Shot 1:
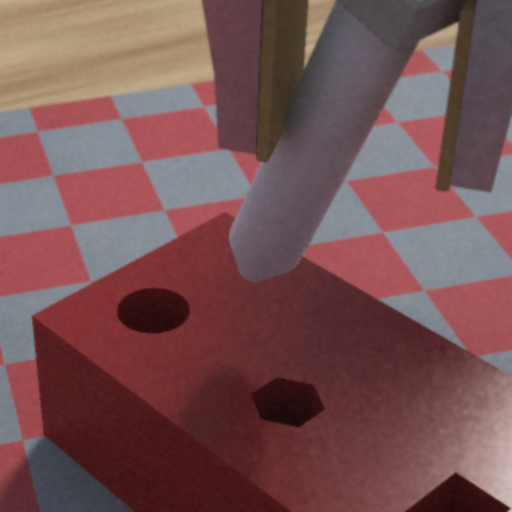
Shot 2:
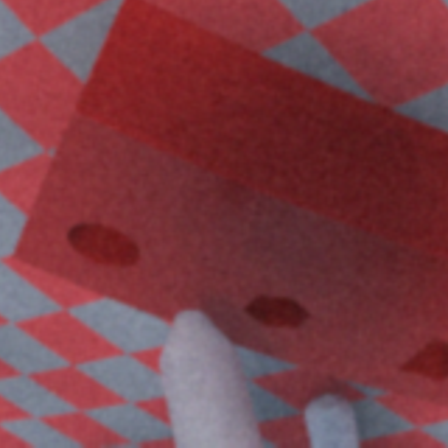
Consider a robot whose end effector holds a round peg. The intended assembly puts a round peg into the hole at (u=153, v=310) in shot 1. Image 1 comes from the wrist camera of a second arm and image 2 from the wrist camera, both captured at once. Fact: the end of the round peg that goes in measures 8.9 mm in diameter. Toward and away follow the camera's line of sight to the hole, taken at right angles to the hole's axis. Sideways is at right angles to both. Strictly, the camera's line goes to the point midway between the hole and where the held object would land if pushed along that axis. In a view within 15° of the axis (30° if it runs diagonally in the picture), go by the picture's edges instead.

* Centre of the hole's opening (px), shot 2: (103, 245)
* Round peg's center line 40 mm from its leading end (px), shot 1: (376, 23)
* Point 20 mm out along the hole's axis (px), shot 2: (60, 382)

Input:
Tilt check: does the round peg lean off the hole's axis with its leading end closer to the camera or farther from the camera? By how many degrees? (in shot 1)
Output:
Farther, 16 deg

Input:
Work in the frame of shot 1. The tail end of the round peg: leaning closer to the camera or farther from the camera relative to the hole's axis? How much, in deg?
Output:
Closer, 16 deg
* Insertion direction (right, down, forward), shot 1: [0.05, 0.82, 0.57]
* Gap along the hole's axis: 8.9 mm
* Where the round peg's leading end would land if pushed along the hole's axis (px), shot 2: (203, 256)

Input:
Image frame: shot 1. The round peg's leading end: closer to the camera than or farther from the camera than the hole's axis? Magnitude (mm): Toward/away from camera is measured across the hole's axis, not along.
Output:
Closer, 3.6 mm

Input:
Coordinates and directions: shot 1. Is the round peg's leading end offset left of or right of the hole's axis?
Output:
Right

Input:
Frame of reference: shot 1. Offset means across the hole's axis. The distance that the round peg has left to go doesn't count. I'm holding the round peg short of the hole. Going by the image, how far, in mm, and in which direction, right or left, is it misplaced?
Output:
12.1 mm, right
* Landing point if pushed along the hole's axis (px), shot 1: (250, 328)
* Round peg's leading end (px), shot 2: (189, 316)

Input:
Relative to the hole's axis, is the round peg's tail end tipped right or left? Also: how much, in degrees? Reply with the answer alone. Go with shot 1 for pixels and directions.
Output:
Right, 15 deg

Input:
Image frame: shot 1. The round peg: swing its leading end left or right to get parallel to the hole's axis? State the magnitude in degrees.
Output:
Right, 15 deg
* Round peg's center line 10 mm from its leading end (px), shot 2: (207, 395)
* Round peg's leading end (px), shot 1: (252, 270)
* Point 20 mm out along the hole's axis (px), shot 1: (149, 176)

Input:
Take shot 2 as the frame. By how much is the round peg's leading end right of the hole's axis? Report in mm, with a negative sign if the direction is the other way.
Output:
11.9

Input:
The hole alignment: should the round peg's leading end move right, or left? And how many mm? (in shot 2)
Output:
Left, 11.9 mm
